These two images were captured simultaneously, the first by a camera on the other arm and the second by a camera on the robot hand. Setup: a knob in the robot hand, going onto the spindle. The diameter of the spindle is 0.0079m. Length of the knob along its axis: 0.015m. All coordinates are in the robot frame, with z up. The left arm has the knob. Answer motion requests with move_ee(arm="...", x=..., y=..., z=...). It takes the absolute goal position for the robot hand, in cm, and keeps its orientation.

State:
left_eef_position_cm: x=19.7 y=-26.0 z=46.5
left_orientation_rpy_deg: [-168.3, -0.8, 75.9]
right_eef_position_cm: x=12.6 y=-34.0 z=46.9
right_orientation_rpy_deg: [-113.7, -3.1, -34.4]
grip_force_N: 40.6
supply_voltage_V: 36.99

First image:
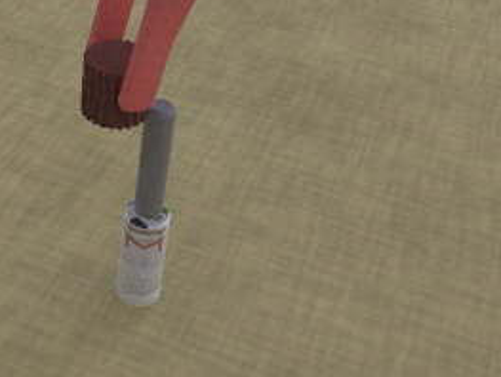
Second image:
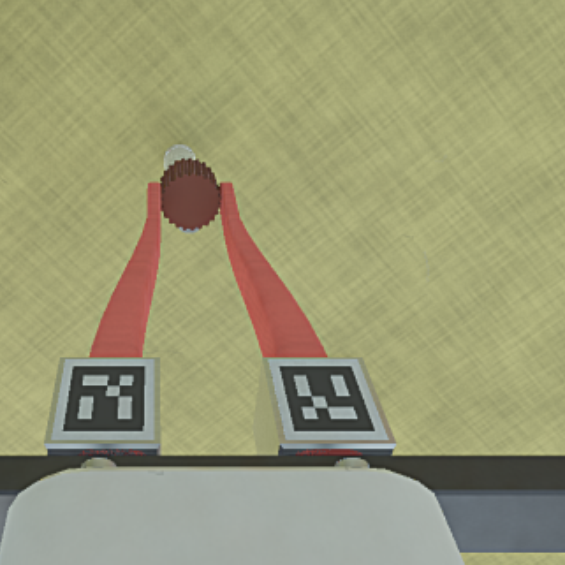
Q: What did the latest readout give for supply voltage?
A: 36.99 V
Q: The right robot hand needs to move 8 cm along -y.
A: move_ee(arm="right", x=12.6, y=-42.0, z=46.9)
